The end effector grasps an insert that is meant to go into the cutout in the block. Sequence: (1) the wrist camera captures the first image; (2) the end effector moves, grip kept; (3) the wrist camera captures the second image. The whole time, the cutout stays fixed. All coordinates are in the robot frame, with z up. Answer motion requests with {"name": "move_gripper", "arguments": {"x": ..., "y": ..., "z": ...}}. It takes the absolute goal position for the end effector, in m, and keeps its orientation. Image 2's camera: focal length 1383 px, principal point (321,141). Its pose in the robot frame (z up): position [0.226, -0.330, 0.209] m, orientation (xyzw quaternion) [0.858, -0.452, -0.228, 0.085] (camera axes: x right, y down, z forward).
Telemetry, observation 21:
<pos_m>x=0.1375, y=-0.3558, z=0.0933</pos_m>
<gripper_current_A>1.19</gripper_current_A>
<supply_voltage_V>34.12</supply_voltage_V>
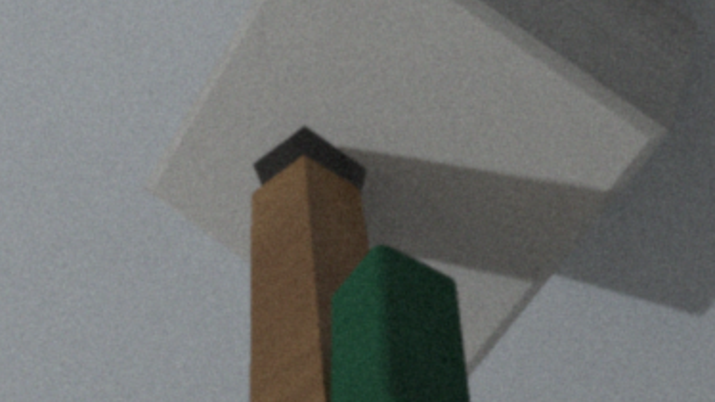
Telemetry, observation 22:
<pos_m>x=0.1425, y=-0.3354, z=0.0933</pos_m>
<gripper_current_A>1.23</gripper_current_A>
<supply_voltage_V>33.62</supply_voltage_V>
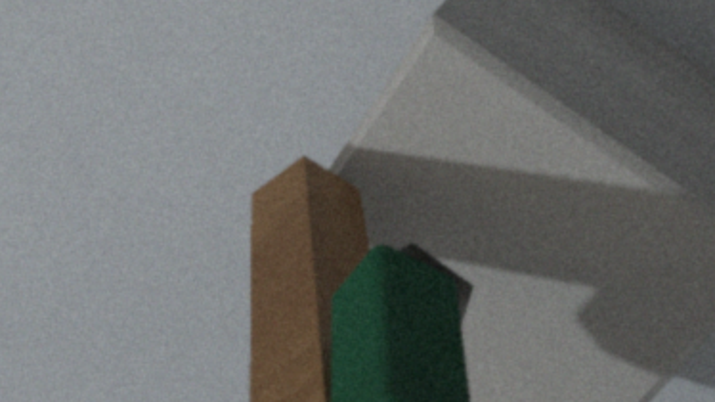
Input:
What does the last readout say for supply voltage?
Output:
33.62 V

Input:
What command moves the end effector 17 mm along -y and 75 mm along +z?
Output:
{"name": "move_gripper", "arguments": {"x": 0.1425, "y": -0.3524, "z": 0.1683}}
